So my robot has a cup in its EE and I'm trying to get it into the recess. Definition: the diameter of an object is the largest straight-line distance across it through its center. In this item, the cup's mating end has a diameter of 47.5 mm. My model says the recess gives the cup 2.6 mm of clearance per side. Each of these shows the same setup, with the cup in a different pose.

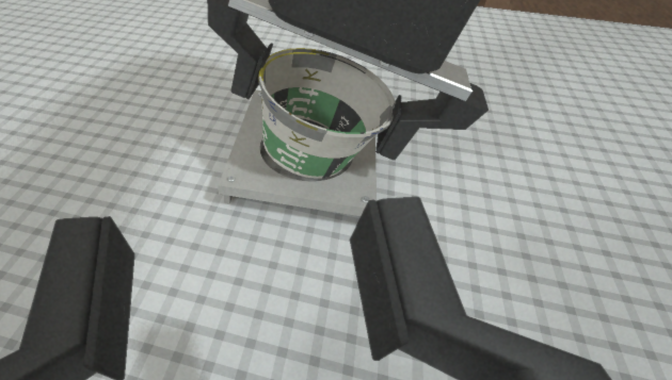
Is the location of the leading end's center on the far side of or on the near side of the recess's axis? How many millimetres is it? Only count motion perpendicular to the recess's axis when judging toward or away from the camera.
4.8 mm to the near side

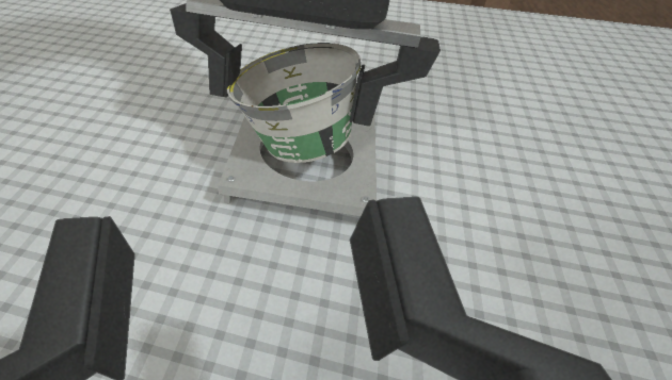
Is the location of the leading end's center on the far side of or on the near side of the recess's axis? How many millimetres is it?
2.4 mm to the far side

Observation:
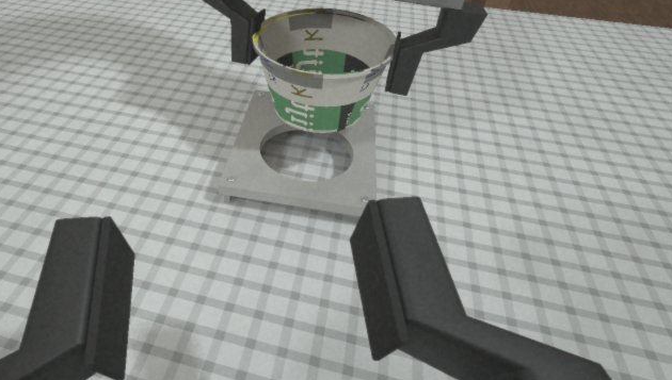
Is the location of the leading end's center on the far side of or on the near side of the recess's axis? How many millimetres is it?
6.8 mm to the far side

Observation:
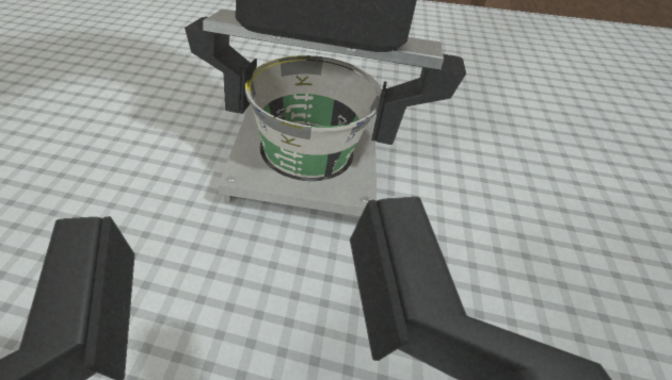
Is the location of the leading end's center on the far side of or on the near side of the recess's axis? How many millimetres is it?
0.0 mm

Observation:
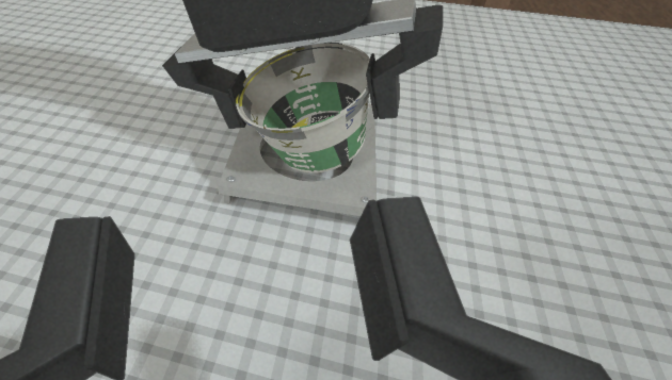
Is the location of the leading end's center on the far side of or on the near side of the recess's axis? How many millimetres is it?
1.4 mm to the near side

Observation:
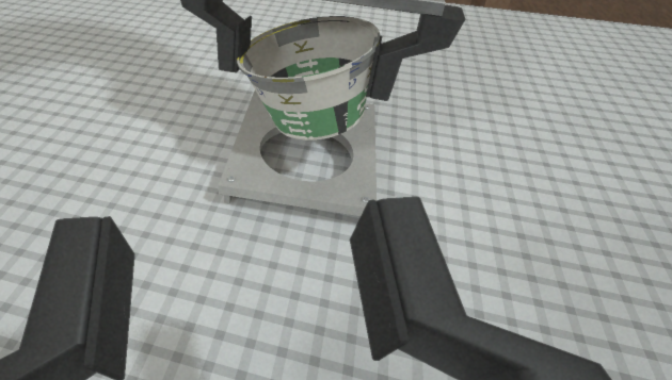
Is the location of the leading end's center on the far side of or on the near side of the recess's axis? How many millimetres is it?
1.2 mm to the far side

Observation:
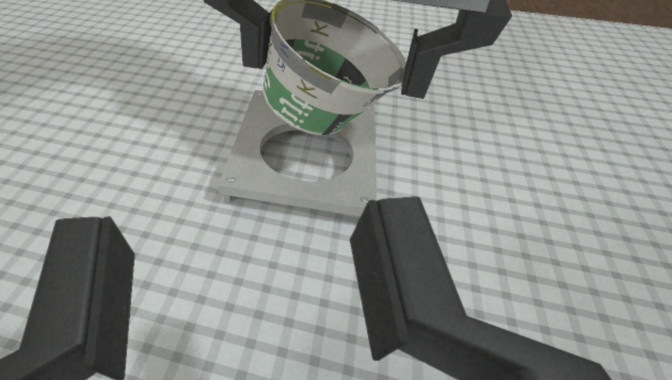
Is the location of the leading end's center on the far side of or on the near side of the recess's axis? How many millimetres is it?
0.4 mm to the far side

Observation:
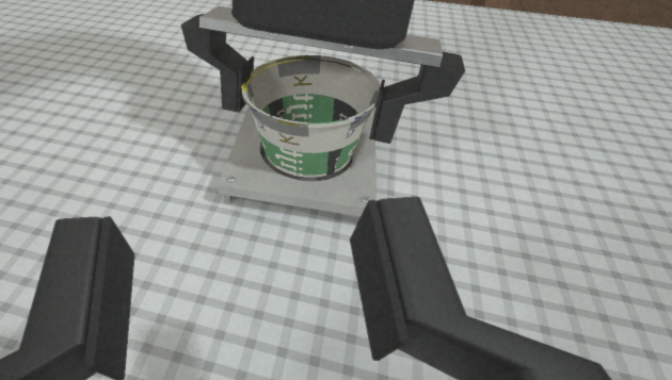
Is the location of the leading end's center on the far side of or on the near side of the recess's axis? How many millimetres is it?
2.7 mm to the near side
